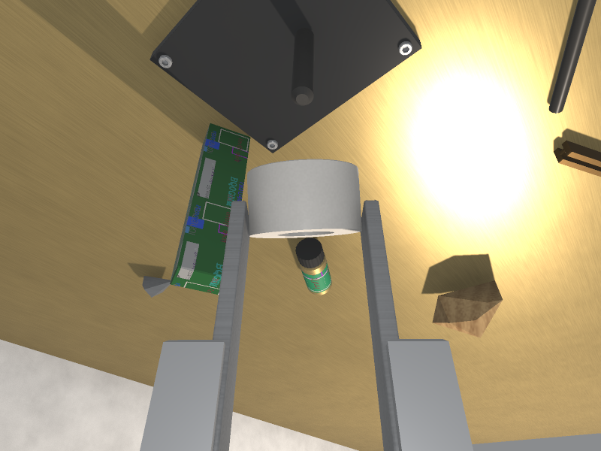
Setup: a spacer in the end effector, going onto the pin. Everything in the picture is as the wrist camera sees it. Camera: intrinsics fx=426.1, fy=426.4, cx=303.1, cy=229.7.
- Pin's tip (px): (302, 99)
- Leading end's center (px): (302, 172)
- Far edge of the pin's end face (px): (302, 104)
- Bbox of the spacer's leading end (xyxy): [247, 158, 358, 183]
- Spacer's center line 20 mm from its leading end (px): (305, 231)
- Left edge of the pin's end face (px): (295, 99)
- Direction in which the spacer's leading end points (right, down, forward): [-0.05, -1.00, 0.08]
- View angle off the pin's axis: 37 degrees
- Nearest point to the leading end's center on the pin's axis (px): (299, 170)
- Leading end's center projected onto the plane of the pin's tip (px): (305, 101)

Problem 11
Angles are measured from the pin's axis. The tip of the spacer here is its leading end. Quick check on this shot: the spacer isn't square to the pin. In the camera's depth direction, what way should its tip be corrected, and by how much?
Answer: Away from the camera, 32°

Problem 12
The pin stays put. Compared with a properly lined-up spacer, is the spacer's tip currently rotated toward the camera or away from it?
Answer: The tip is rotated 32° toward the camera.

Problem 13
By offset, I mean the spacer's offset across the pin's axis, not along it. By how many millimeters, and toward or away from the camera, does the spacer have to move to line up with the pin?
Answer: 1 mm toward the camera.

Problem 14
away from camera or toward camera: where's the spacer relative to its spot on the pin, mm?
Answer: away from camera, 1 mm

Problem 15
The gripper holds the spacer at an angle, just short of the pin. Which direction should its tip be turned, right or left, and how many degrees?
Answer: Right, 5 degrees
